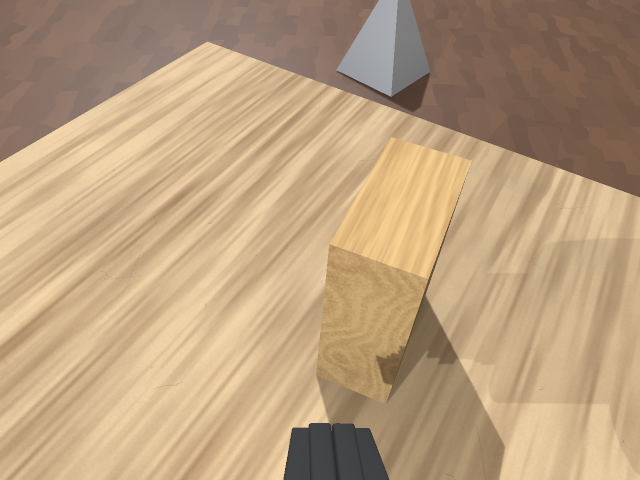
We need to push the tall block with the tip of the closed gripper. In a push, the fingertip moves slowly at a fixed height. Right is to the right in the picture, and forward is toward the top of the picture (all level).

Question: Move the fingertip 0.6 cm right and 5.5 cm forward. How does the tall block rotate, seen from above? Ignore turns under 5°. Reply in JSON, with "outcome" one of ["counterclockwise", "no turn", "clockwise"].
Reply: {"outcome": "clockwise"}

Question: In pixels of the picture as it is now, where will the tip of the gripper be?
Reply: (347, 276)

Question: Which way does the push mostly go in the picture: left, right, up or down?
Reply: up

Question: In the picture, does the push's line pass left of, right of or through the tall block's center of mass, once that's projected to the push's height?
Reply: Left of it
